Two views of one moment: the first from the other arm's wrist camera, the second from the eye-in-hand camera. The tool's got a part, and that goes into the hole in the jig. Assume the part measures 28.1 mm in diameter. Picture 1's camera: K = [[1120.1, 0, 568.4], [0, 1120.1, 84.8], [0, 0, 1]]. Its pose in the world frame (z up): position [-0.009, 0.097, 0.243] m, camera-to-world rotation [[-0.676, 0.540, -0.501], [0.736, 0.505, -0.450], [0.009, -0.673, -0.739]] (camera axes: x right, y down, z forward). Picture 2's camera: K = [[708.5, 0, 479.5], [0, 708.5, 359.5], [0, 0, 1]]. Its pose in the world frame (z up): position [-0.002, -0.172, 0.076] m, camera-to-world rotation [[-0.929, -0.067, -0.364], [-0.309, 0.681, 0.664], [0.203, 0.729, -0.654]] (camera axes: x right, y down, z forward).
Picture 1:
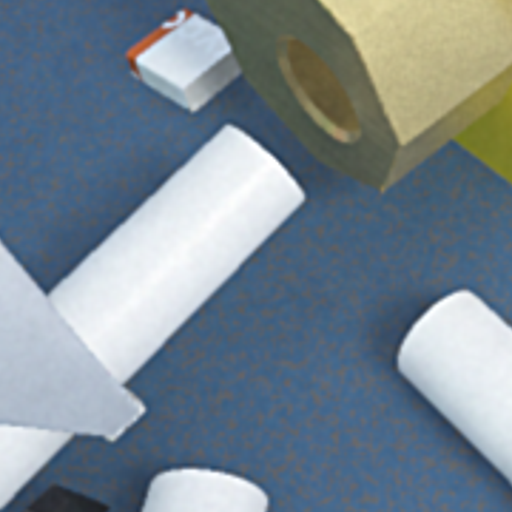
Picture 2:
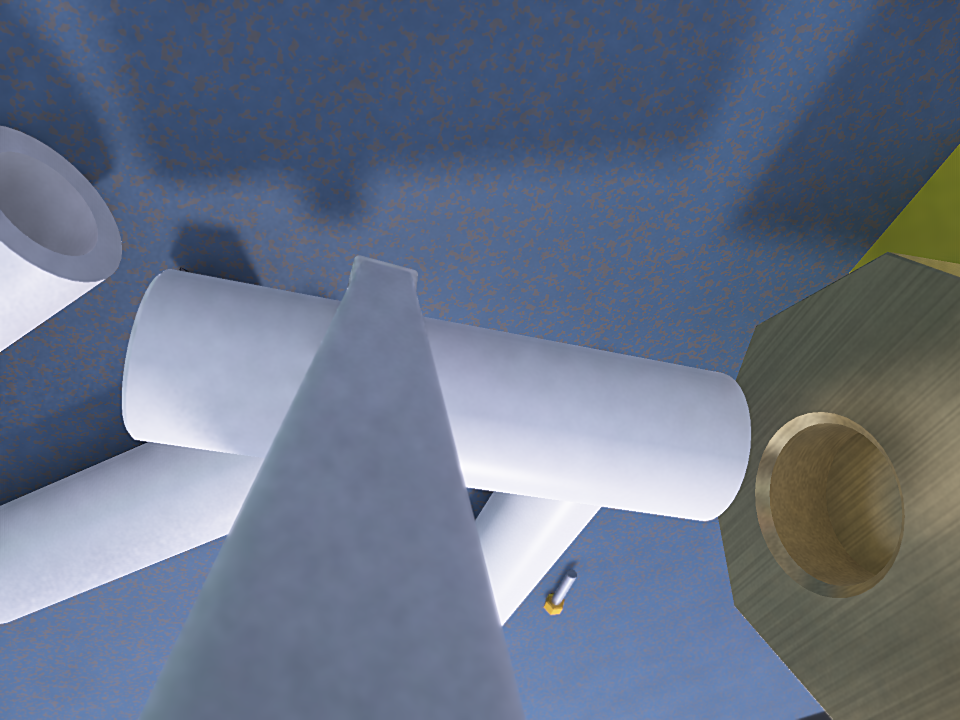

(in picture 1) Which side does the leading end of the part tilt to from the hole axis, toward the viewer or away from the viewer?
toward
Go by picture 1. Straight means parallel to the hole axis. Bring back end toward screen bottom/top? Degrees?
Toward screen top, 9.5°
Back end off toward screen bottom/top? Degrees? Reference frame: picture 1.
Toward screen bottom, 9.5°
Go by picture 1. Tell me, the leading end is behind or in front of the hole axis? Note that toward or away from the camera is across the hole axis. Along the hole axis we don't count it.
behind
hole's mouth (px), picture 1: (317, 90)
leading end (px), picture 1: (265, 163)
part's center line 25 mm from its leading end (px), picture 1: (194, 232)
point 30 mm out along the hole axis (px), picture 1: (223, 154)
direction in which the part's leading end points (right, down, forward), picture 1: [0.63, -0.69, 0.37]
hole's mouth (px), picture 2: (821, 502)
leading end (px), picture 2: (707, 445)
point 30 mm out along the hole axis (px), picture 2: (690, 503)
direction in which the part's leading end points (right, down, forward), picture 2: [0.97, 0.17, 0.19]
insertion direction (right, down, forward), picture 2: [0.93, 0.07, 0.36]
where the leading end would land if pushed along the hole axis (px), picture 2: (788, 447)
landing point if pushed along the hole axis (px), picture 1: (324, 121)
